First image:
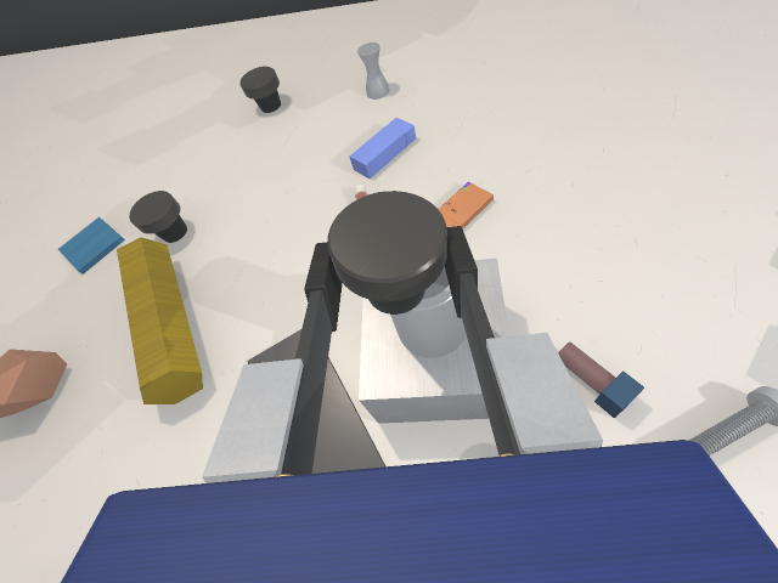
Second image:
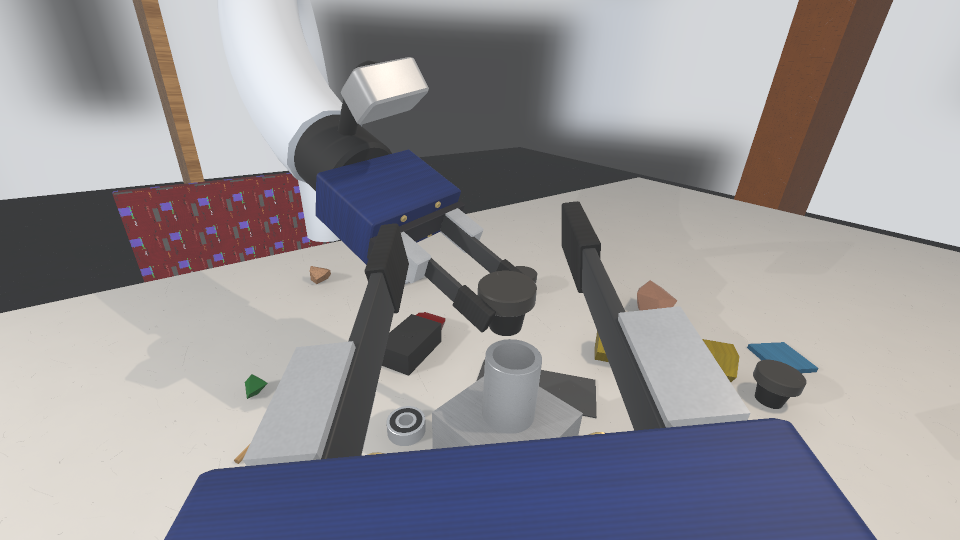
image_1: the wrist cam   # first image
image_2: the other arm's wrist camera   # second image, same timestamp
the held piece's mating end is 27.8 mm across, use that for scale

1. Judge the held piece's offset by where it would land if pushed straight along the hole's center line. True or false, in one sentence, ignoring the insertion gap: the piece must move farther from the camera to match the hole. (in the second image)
False, it must not move farther from the camera.
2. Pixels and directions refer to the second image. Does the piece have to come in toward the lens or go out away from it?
in
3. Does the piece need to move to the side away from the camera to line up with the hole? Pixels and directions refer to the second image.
No
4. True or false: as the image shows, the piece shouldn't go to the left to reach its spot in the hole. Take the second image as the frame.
True
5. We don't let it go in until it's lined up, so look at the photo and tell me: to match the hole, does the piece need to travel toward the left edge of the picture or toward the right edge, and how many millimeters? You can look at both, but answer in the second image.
Toward the right edge, 7.6 mm
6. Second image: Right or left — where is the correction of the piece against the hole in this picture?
Right
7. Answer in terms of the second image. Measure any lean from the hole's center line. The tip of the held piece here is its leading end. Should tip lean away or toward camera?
toward
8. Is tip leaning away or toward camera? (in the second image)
away
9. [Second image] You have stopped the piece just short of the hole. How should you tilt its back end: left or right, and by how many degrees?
Right, 2°
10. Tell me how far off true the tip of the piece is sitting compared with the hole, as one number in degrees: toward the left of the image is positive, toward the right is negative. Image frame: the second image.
-2°
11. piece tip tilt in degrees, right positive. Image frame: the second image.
2
